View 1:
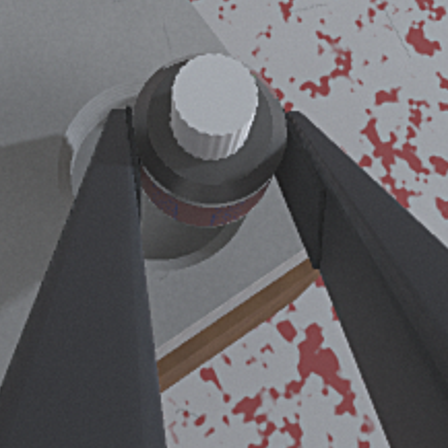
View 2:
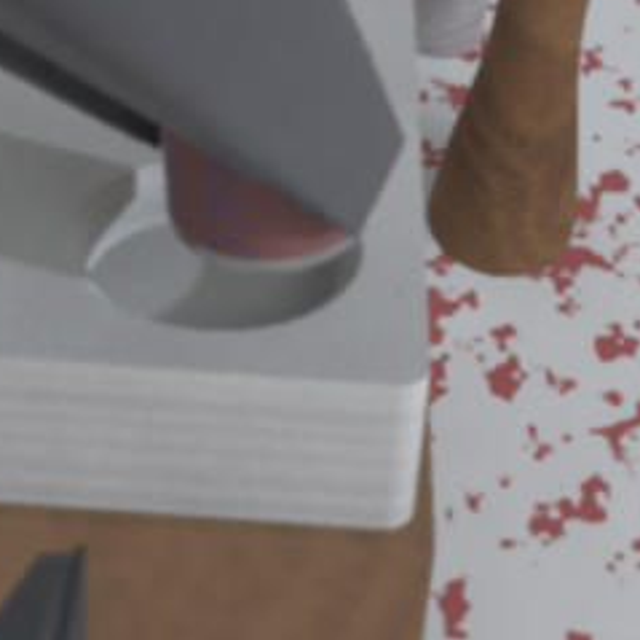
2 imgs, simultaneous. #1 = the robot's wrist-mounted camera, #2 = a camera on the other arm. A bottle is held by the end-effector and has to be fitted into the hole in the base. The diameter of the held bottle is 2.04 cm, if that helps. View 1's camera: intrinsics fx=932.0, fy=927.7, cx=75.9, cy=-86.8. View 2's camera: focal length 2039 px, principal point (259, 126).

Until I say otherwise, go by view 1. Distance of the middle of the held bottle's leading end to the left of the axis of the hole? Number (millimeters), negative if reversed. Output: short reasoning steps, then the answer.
Leading end at (201, 159), hole at (155, 169)
Gap along the axis ≈ 5.0 mm
Pushed straight in, it lands at (198, 170)
Its miss has a component of 41.9 px to the right
Scale that way ≈ 6.57 px/mm
Offset = 41.9 / 6.57 = 6.4 mm
Final answer: -6.4
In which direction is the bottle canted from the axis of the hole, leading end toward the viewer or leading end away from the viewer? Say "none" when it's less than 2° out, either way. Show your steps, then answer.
If it were straight, the bottle would be seen about 19° from end-on
It's seen about 14° from end-on
Its back end leans 19 - 14 = 5° toward the viewer, so its leading end points away from the viewer
Final answer: away
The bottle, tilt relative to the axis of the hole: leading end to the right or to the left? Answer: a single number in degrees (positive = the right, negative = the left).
+2
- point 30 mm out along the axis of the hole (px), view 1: (169, 96)
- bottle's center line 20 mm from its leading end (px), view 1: (209, 122)
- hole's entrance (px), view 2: (214, 239)
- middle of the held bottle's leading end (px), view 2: (271, 223)
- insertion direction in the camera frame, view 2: [-0.05, 0.85, 0.52]
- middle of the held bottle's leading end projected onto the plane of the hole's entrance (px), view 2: (268, 264)
